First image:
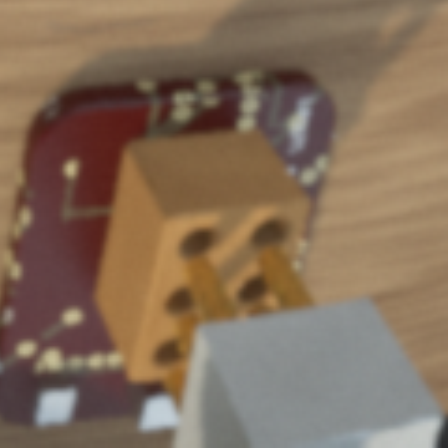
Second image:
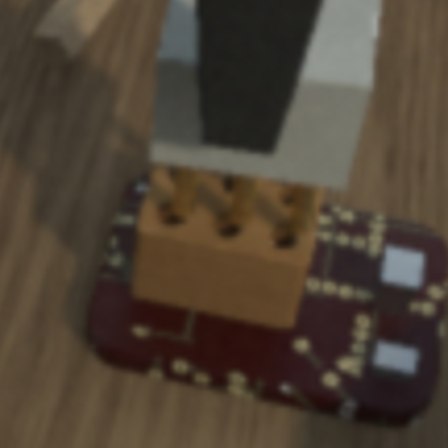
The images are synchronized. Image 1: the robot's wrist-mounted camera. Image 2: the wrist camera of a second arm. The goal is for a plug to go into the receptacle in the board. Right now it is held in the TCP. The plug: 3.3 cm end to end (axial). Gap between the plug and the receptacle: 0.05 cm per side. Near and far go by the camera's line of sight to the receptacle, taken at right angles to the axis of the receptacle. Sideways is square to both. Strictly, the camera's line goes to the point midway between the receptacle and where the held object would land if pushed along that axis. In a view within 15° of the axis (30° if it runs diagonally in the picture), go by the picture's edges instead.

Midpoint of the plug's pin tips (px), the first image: x=224, y=319
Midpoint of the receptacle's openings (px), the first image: x=221, y=296
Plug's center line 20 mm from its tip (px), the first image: x=280, y=439
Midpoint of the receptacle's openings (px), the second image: x=232, y=203
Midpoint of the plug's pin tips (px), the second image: x=244, y=195
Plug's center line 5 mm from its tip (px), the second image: x=248, y=172
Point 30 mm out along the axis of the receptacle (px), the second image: x=261, y=42
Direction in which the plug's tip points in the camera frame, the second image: [-0.01, 0.54, 0.84]
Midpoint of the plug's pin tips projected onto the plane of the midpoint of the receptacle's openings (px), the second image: x=242, y=206
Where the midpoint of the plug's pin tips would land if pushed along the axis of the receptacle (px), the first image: x=217, y=307

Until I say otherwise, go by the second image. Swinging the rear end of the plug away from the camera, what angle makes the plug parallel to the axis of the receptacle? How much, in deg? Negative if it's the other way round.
+3.3

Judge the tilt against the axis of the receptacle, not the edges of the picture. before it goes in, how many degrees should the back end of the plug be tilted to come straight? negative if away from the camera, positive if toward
-3.3°

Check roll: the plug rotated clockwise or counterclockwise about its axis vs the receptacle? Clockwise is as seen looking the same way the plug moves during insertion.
Counterclockwise

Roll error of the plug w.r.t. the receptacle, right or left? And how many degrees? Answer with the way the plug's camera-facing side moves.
Right, 2.9°

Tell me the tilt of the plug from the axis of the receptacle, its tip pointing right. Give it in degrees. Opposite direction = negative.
+1.3

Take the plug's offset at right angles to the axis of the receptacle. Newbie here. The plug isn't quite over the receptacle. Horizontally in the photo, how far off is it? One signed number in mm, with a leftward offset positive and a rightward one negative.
-2 mm

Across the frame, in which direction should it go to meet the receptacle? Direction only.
left

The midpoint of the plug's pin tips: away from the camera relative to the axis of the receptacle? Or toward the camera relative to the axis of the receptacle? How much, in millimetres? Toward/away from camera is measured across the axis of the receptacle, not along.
0 mm

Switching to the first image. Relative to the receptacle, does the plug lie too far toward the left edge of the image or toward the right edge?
It lies too far toward the left edge.

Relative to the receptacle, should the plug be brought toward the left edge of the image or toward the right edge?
It should be brought toward the right edge.
